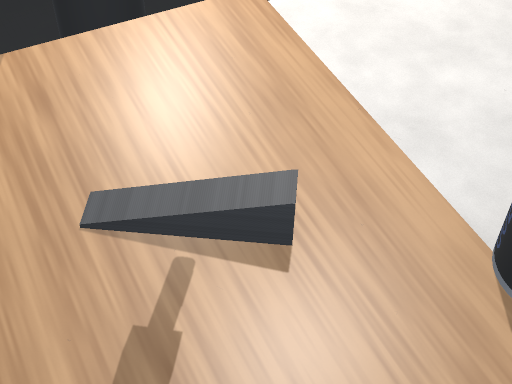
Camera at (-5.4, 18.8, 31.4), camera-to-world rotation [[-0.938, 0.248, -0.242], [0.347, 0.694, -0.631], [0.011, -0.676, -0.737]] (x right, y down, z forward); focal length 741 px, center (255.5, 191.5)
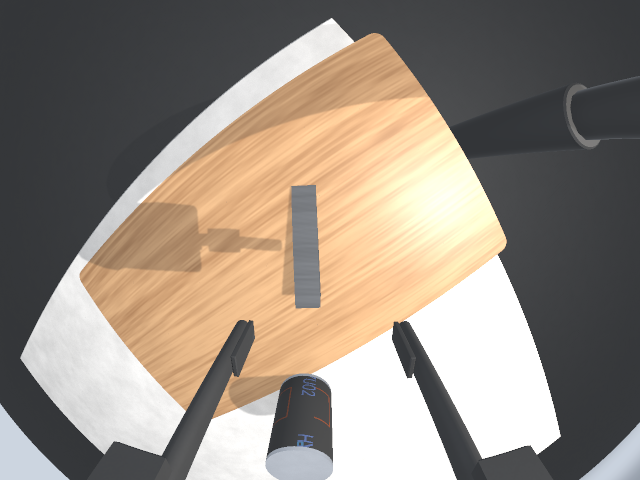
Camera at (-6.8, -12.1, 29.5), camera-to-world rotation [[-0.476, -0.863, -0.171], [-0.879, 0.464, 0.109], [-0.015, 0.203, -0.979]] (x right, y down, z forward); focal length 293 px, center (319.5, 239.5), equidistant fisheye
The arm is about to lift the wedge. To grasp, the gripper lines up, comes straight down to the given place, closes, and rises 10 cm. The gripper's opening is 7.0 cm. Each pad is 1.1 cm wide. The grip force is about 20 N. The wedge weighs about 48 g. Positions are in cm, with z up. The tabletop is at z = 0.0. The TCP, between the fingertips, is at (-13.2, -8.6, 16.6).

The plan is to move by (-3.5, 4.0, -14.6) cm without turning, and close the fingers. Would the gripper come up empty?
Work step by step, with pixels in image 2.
Open fingertips: (271, 302) and (339, 303)
Their height above the table: 2.0 cm
Way in: clear.
The fingers overlap it by 1.4 cm from their tips.
Width at the pads: 2.4 cm
Once gripped, the pads press on it head-on.
Weight: about 48 g
Center of mass: (306, 260), 4.1 cm horizontally from the middle of where it's gripped
The pads can hold that.
Answer: No.

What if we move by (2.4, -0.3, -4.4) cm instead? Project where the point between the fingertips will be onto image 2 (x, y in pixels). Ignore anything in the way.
(309, 263)

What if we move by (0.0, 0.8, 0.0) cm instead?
(309, 337)

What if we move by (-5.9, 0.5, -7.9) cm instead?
(353, 341)

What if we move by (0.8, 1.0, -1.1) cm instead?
(299, 317)
